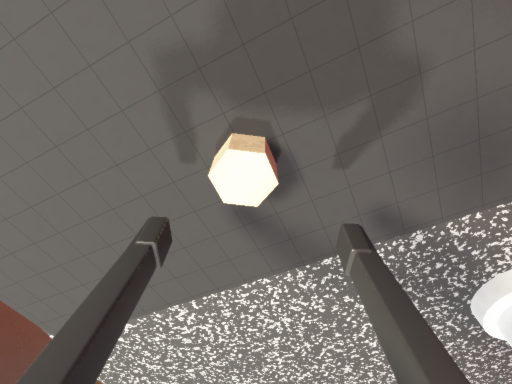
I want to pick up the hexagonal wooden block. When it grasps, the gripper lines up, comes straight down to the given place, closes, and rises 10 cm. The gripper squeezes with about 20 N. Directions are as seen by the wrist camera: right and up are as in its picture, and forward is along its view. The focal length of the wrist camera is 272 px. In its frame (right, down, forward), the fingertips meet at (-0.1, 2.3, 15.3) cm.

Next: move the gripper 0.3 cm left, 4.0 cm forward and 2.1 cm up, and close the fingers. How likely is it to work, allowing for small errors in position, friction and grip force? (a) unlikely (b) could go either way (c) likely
b
